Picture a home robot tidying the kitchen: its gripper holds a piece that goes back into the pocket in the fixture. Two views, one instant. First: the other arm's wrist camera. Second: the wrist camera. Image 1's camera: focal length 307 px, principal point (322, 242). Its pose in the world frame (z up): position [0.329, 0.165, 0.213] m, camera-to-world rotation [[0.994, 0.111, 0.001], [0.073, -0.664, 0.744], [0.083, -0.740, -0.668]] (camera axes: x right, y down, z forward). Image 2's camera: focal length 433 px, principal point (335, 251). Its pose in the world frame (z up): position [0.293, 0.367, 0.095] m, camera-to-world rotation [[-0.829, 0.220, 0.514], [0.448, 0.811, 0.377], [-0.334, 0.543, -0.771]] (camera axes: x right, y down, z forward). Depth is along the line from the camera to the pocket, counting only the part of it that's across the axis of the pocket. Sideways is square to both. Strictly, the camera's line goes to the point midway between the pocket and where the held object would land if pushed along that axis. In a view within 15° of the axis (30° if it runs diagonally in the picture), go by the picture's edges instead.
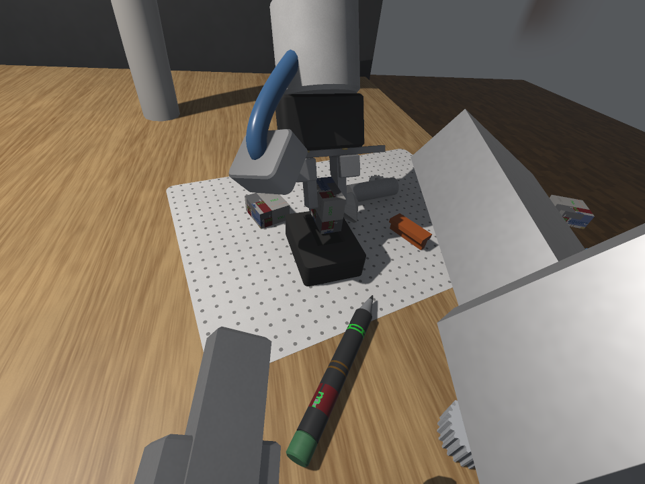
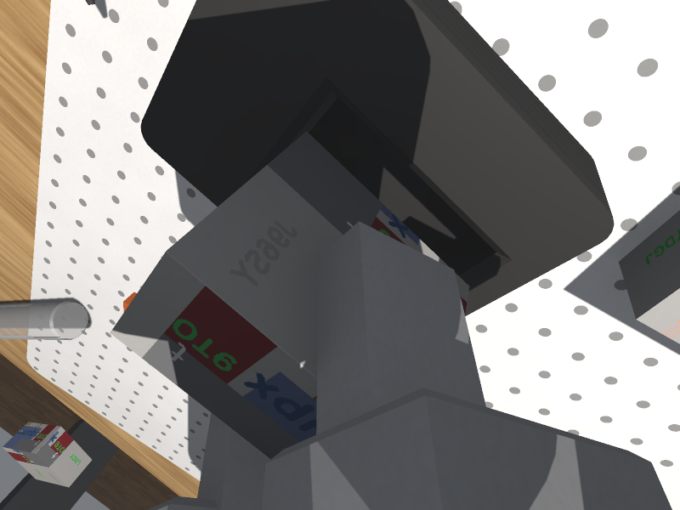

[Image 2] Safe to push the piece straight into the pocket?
Yes. It's lined up and straight, so guide it straight in.
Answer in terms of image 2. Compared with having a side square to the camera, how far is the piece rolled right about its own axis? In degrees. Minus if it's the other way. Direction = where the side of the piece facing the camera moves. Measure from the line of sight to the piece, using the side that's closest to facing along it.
+16
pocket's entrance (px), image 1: (323, 227)
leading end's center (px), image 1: (324, 220)
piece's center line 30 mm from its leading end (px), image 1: (327, 193)
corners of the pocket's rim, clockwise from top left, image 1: (305, 216), (328, 213), (343, 240), (318, 244)
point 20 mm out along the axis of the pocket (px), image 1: (325, 211)
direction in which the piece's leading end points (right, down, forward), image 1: [-0.08, 0.74, 0.67]
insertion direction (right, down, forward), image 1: [-0.08, 0.74, 0.67]
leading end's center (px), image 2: (354, 242)
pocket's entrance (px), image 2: (371, 218)
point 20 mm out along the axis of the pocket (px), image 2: (337, 278)
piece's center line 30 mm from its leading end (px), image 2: (282, 369)
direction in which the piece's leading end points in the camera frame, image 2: [0.33, -0.54, 0.77]
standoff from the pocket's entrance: 10.1 mm
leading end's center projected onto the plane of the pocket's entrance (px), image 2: (369, 215)
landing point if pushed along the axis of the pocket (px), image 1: (323, 228)
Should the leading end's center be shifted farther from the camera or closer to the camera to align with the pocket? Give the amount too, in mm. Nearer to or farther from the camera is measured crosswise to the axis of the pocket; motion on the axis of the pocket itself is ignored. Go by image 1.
farther, 0.6 mm
